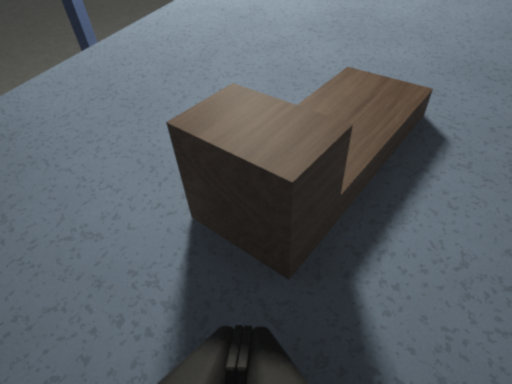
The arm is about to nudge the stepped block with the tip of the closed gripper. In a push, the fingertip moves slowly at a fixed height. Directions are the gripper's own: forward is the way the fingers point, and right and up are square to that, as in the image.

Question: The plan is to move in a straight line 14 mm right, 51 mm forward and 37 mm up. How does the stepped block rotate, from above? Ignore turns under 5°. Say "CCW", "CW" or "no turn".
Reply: no turn
